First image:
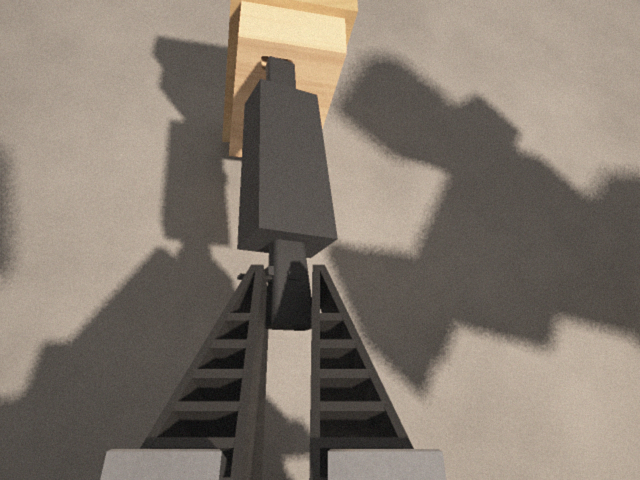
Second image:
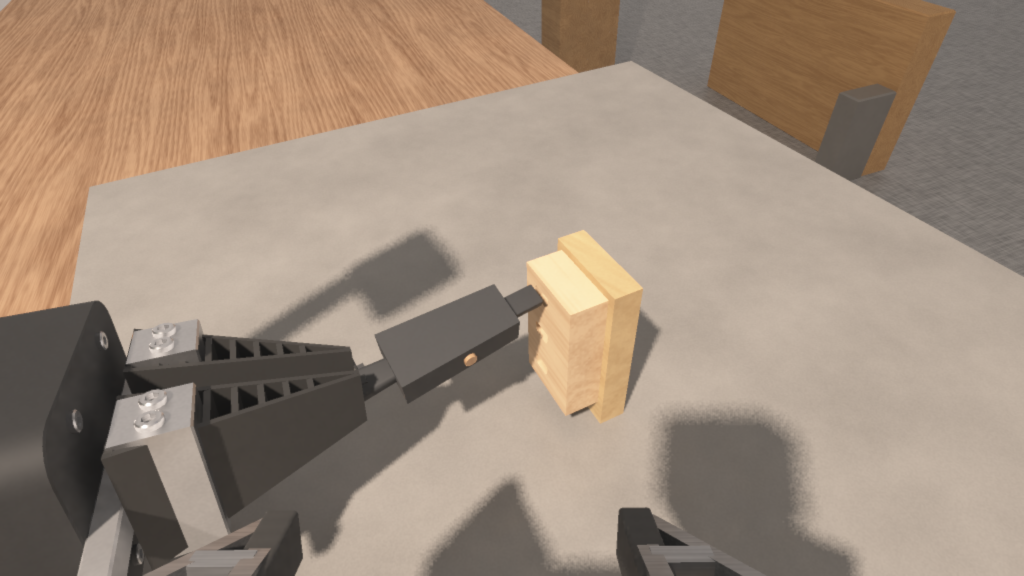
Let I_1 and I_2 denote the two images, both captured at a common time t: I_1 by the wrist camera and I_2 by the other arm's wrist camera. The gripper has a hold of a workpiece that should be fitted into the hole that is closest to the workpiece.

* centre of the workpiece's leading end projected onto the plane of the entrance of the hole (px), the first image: (279, 58)
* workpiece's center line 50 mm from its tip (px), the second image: (398, 366)
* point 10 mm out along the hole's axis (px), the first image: (274, 92)
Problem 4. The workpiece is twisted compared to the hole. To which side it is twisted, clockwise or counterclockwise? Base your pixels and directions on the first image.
Clockwise
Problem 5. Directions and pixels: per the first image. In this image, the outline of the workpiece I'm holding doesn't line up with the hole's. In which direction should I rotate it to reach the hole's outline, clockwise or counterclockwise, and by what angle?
Counterclockwise, 16°.
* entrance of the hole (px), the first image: (276, 64)
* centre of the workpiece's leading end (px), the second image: (536, 295)
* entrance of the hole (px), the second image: (541, 297)
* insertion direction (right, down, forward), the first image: [-0.01, -0.88, 0.47]
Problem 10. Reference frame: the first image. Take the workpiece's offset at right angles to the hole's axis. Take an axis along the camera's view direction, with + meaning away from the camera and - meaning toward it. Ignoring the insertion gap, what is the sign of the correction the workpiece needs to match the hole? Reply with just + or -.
+
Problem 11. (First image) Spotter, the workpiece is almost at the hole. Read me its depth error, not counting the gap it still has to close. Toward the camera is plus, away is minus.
+2.5 mm
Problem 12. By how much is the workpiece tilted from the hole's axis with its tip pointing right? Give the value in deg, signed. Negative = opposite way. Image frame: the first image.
-4
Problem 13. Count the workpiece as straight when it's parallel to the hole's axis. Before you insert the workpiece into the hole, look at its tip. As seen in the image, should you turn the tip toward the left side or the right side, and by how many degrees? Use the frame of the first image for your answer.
The right side, 4 degrees
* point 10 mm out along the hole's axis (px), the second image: (515, 307)
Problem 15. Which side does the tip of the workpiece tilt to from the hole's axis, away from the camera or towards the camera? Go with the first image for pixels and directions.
towards
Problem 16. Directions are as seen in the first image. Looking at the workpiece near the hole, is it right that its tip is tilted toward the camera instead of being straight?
Yes
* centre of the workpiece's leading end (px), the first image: (279, 64)
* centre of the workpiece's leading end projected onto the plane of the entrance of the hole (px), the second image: (542, 293)
